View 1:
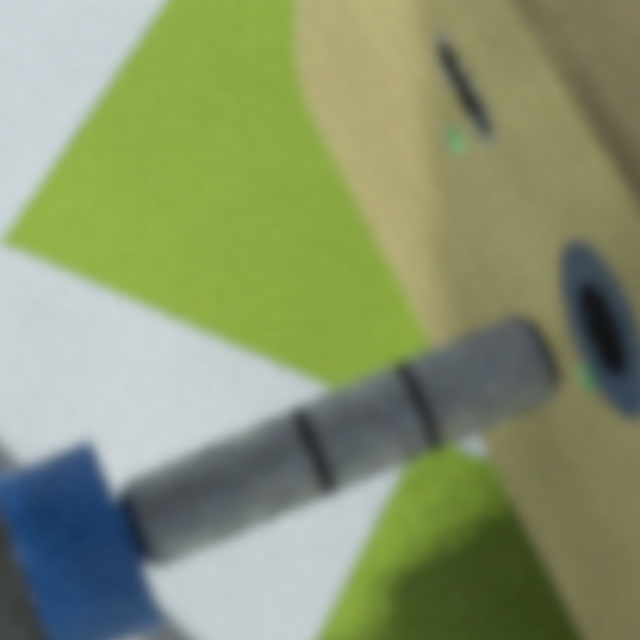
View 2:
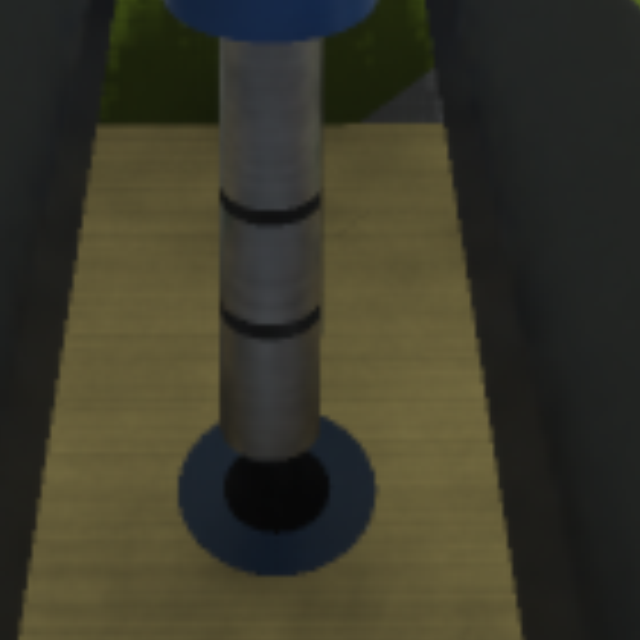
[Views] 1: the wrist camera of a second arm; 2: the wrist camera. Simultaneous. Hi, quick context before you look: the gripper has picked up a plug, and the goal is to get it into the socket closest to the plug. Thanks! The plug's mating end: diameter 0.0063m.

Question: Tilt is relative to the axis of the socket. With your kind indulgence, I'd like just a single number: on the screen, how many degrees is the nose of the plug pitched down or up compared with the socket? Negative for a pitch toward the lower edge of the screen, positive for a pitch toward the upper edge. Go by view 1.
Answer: +4°
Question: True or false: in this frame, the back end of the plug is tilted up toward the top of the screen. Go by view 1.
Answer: False
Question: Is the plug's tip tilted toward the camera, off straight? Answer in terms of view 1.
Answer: Yes.
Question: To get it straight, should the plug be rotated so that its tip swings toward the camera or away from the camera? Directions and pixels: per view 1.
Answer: Away from the camera
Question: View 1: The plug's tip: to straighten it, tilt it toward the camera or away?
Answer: Away, by 9°.
